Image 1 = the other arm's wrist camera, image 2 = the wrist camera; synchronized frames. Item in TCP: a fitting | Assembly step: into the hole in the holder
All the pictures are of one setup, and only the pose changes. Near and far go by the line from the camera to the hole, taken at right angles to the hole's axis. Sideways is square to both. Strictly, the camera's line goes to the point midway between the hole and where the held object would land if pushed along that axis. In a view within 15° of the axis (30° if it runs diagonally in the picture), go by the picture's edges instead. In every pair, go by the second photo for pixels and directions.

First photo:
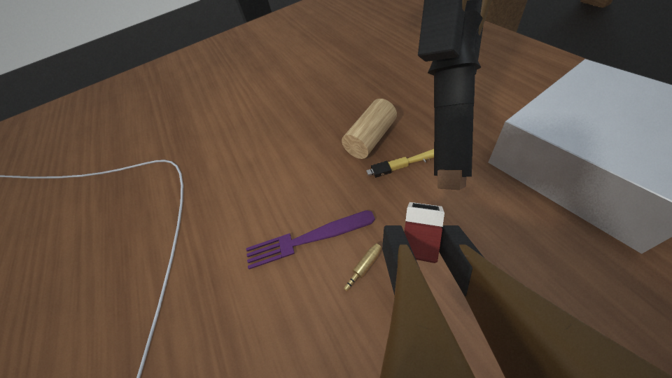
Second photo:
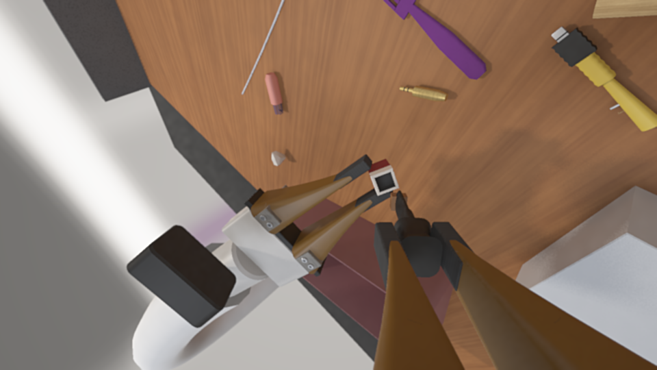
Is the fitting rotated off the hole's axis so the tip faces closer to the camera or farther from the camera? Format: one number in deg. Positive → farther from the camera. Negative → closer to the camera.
8
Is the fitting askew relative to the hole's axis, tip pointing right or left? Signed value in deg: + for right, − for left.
3
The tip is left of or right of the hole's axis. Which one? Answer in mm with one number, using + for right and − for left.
2
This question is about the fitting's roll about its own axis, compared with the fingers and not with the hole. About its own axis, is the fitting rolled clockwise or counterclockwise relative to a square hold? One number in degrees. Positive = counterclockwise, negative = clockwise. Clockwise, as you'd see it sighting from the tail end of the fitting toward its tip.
0
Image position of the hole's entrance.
(385, 182)
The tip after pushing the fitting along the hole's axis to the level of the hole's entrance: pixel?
(394, 193)
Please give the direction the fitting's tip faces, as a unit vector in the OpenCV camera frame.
[0.11, -0.30, 0.95]
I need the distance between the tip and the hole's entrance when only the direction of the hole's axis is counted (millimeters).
10 mm

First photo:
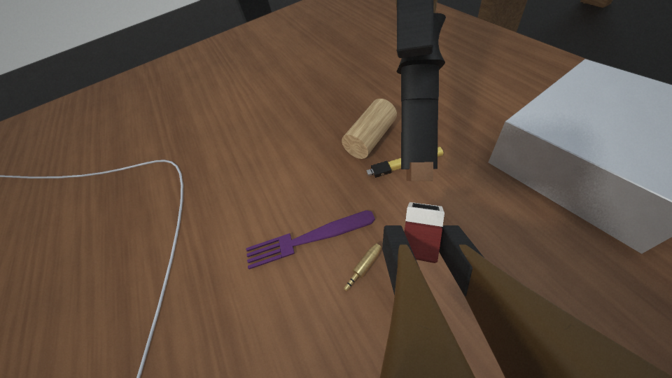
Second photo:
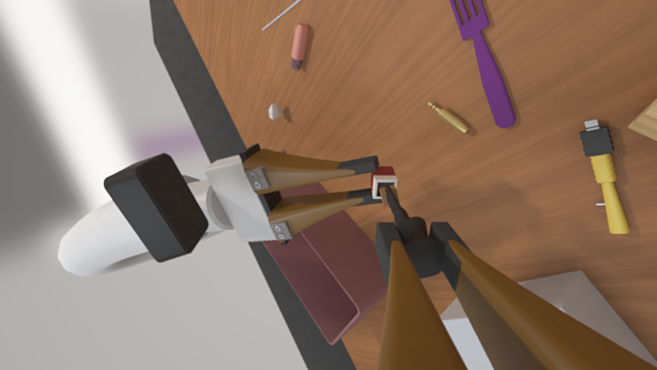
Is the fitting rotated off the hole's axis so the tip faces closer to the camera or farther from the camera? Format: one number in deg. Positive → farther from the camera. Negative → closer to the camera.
5
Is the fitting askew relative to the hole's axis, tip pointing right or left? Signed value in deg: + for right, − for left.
-5
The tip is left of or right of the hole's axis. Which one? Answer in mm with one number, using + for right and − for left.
1
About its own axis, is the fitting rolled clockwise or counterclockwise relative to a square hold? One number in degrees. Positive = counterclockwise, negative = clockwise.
16
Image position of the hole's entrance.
(385, 189)
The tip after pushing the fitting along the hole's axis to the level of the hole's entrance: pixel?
(385, 184)
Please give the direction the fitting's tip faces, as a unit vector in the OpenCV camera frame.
[0.00, -0.38, 0.93]
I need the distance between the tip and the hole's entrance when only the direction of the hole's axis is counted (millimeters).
12 mm

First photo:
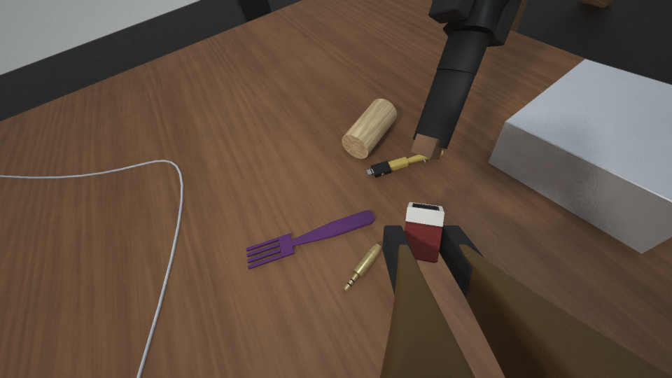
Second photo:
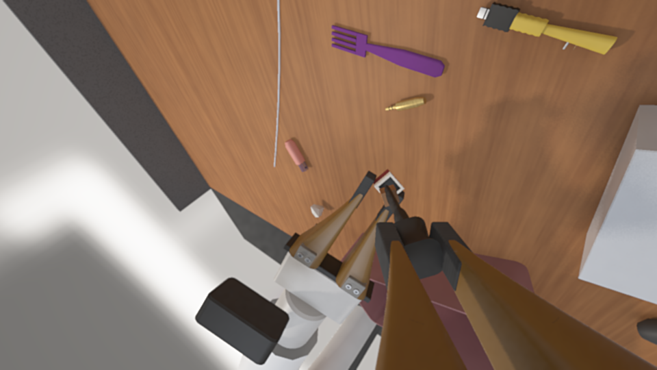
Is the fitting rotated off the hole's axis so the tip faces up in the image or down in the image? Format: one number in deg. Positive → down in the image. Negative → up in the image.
-11
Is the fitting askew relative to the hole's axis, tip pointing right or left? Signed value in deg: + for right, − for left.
-7
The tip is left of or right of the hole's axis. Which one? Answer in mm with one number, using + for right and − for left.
-4
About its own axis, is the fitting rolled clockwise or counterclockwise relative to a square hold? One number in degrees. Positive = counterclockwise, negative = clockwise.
20
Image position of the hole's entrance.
(389, 187)
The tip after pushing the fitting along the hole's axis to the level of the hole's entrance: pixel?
(384, 185)
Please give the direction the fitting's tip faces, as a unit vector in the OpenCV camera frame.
[0.00, -0.38, 0.93]
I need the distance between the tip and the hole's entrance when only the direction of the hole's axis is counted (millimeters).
23 mm

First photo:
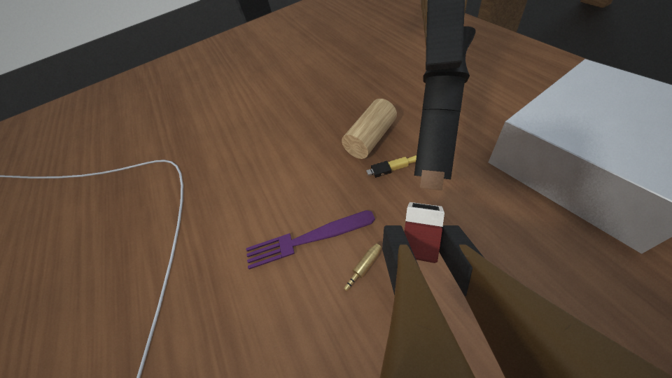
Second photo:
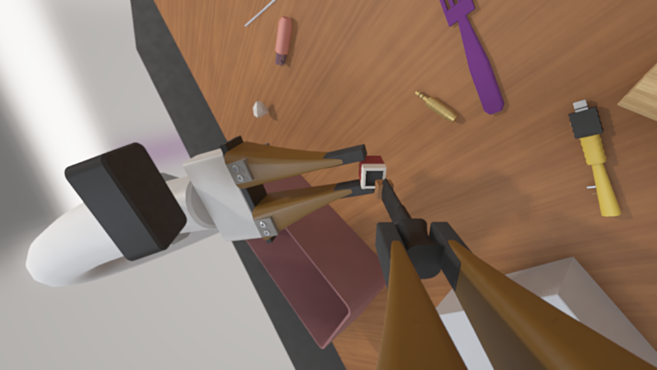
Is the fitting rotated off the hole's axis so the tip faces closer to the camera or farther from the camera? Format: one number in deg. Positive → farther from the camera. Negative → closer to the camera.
-2
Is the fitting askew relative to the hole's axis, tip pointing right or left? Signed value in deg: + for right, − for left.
-4
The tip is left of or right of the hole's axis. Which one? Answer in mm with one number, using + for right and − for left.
3
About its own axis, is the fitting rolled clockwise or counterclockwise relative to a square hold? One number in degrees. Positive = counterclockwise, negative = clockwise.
0
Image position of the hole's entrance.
(374, 178)
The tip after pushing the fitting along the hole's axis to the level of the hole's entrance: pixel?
(380, 180)
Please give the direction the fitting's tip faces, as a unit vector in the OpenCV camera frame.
[-0.07, -0.47, 0.88]
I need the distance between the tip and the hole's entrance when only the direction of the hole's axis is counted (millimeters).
8 mm
